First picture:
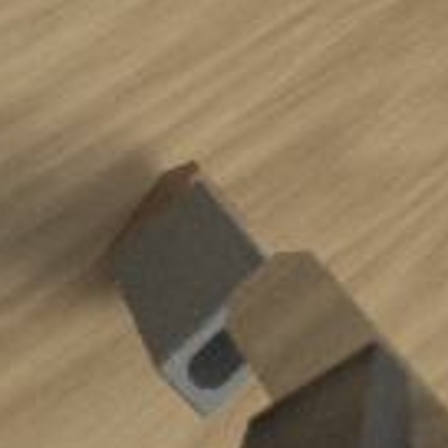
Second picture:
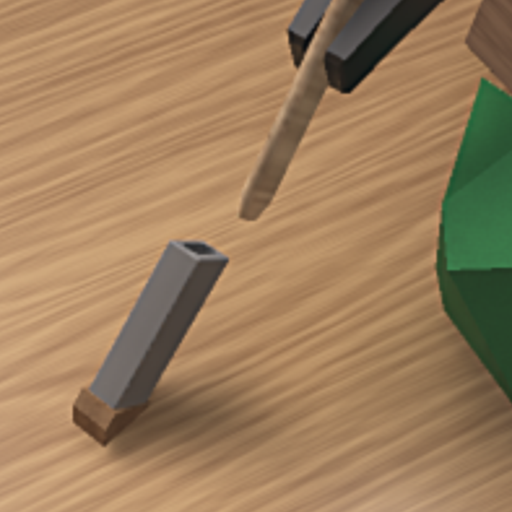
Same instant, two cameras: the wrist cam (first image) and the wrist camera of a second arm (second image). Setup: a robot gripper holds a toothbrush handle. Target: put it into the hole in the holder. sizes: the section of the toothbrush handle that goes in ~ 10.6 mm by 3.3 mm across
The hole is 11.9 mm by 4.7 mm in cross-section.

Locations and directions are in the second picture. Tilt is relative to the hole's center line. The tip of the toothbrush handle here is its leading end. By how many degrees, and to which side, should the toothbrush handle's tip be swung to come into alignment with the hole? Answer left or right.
5 degrees, left
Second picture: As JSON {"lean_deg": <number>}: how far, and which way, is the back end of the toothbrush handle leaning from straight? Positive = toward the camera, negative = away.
{"lean_deg": -3}
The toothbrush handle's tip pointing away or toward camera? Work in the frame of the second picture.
toward
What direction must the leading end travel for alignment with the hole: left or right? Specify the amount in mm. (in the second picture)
left, 5 mm
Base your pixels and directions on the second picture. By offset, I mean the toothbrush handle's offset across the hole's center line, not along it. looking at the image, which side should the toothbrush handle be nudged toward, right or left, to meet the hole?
left
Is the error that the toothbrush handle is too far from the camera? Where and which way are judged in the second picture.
No
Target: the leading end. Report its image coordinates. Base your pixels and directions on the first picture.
(260, 277)
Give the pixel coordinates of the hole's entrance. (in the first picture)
(237, 343)
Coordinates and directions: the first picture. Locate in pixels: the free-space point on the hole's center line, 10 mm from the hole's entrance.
(259, 378)
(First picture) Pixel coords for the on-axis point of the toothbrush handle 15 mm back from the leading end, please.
(309, 343)
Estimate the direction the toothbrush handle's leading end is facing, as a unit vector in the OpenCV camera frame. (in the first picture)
[-0.34, -0.25, 0.91]
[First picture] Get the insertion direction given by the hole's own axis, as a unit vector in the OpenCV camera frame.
[-0.30, -0.16, 0.94]
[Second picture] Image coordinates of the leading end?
(246, 218)
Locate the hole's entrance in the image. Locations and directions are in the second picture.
(200, 249)
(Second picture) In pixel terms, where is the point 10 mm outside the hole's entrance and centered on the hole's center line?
(226, 204)
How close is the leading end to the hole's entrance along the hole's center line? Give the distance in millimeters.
11 mm
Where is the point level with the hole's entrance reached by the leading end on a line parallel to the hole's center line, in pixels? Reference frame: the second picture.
(216, 269)
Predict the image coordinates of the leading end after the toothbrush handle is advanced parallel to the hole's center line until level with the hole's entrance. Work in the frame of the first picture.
(236, 245)
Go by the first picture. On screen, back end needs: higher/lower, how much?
Higher, 5°
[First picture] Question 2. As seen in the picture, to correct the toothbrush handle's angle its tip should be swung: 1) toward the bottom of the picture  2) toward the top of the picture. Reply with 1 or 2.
1
